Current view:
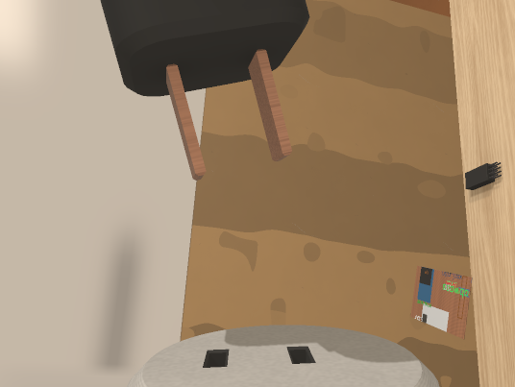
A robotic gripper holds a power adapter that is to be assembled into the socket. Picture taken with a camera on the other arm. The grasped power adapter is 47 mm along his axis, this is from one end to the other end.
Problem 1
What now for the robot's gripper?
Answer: Tilt the power adapter's tail end 14° to the right, pivoting on its tip. Turn it 10° clockwise, as seen from its tail end. Shift the power adapter 2.0 mm to the right and 0.8 mm further from the camera. Then guide it straight in.

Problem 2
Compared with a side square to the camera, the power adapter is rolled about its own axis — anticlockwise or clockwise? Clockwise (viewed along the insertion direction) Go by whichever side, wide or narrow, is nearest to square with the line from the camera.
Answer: anticlockwise

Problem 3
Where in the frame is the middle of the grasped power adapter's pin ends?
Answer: (242, 167)

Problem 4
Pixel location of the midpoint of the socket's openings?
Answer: (258, 356)

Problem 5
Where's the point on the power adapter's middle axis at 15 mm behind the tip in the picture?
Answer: (215, 66)

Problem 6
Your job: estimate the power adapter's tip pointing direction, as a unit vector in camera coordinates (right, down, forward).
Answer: [0.25, 0.97, 0.06]

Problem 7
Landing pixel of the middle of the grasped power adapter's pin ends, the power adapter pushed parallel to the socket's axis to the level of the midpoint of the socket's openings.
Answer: (245, 358)

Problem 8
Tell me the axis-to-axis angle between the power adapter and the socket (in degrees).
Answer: 14
